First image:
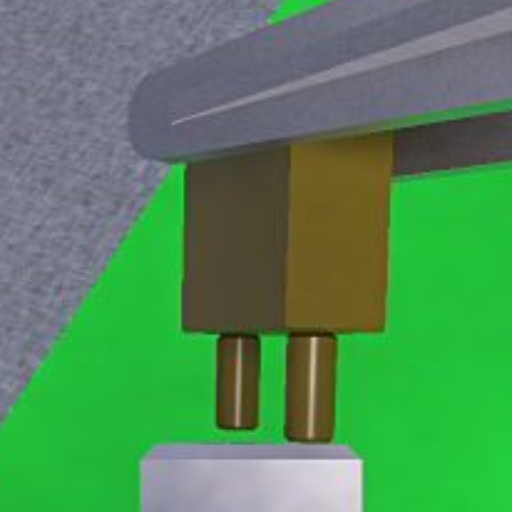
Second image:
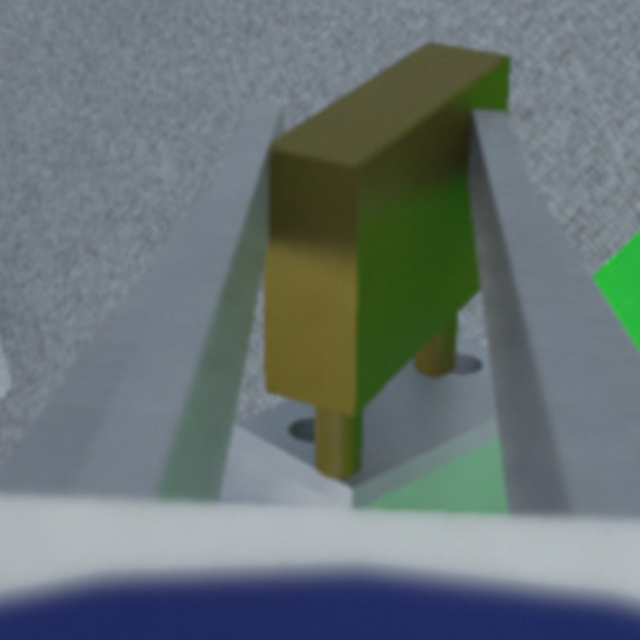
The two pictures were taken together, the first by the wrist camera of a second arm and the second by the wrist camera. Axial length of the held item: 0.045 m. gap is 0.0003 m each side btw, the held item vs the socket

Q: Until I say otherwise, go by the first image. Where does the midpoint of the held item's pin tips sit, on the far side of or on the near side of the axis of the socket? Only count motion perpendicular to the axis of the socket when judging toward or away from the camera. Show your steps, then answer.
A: The first image: leading end at (270, 435), socket at (230, 442)
The second image: leading end at (389, 415), socket at (389, 395)
Let g be the gap along the axis, d the offset away from the first image's camera, and s the offset to the right in the first image
s ≈ 5.2 mm
In the first image it looks 0.9 mm out along the axis: 1.0 g + 0.01 d = 0.9
In the second image it looks 0.0 mm across the axis (right is positive): 0.69 d + 0.73 s = 0.0
Solving: g = 1.0 mm, d = -5.5 mm
Final answer: Near side
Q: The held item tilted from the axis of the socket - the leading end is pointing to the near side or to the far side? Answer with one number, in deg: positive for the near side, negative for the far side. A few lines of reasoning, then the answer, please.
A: If it were straight, the held item would be seen about 90° from end-on
It's seen about 87° from end-on
Its rear end leans 90 - 87 = 3° to the near side, so its leading end points to the far side
Final answer: -3
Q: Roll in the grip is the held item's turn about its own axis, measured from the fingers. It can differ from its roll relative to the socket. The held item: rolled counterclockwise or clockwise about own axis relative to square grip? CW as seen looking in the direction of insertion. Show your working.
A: Across its leading end, its midline runs from (248, 435) to (291, 435)
Square in the fingers, that would run from (253, 435) to (286, 435)
So it's rolled about 26° clockwise
Final answer: Clockwise
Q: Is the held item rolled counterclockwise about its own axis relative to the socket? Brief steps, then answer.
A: Across its leading end, its midline runs from (248, 435) to (291, 435)
Matched to the socket, that would run from (247, 434) to (293, 436)
So it's rolled about 18° counterclockwise
Final answer: Yes
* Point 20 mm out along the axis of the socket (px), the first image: (229, 288)
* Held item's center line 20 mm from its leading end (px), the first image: (275, 276)
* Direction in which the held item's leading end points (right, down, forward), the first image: [-0.03, 0.99, 0.13]
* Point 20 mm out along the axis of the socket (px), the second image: (394, 261)
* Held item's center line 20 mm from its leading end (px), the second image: (392, 280)
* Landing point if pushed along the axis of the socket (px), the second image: (388, 422)
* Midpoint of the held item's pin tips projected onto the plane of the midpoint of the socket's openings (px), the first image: (270, 443)
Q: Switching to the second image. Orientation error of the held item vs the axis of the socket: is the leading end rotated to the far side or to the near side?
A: Far side
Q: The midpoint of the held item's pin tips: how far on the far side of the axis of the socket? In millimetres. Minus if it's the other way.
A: -7.7
